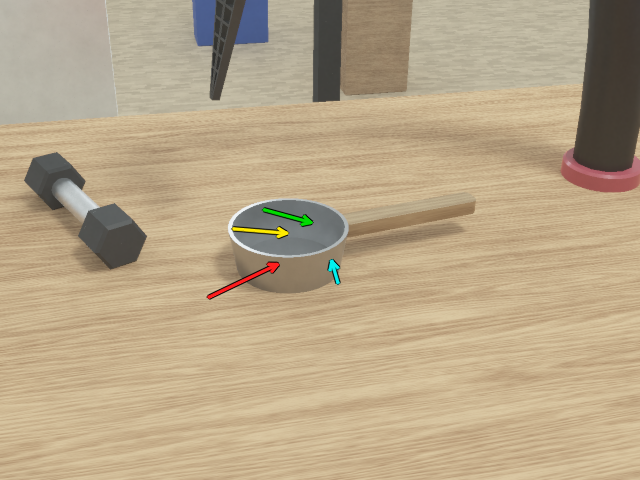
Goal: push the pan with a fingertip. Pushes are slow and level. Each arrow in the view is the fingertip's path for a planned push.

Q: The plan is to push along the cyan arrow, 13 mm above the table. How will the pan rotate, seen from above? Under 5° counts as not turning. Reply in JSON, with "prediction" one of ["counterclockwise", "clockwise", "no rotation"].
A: {"prediction": "counterclockwise"}
